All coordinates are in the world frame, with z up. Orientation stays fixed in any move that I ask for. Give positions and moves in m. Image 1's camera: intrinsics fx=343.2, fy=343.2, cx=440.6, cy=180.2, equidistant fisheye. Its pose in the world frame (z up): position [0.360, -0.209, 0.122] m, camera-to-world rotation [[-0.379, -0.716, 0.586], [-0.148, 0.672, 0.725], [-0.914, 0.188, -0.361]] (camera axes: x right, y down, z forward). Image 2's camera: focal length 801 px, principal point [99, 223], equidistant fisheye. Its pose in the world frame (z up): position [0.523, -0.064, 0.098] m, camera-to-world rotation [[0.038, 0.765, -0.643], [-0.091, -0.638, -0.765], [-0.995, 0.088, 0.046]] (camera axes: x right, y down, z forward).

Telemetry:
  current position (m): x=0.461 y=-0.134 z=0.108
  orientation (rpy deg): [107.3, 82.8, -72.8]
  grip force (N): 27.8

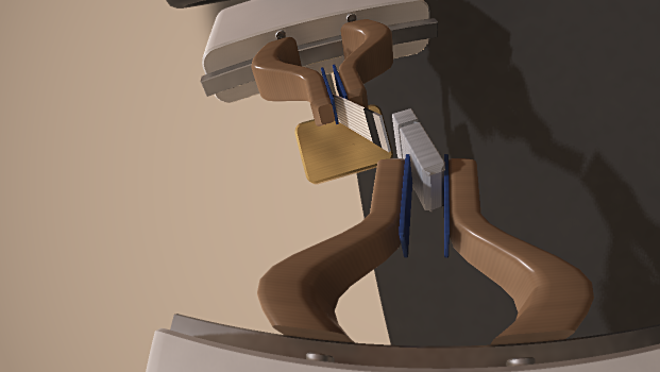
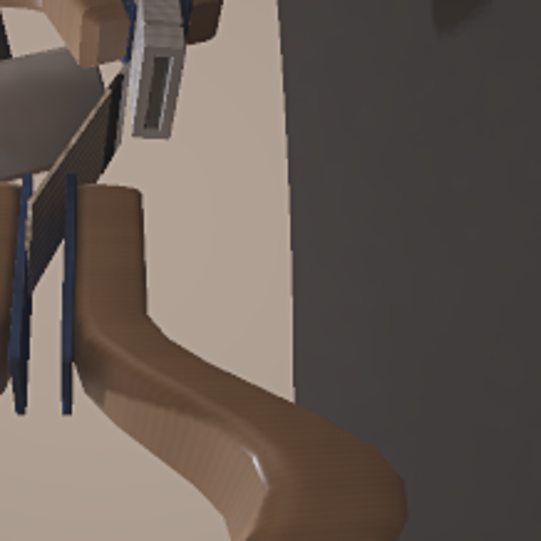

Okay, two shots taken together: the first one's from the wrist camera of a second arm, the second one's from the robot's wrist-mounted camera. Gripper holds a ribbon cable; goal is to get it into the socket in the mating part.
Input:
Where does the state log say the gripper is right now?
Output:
x=0.461 y=-0.134 z=0.108
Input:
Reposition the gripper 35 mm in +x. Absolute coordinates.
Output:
x=0.496 y=-0.134 z=0.108
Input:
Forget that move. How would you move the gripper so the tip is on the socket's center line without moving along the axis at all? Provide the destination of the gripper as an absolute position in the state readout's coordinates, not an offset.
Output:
x=0.461 y=-0.135 z=0.103
